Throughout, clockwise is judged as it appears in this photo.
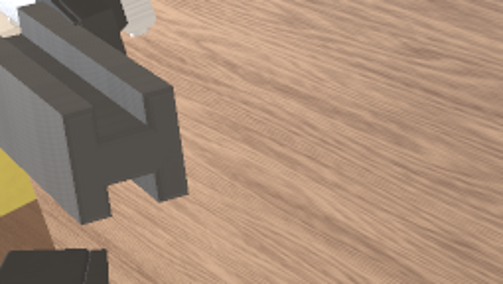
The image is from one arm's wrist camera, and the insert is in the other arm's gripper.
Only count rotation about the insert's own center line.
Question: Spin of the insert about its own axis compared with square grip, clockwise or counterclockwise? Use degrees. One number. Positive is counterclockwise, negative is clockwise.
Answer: -9
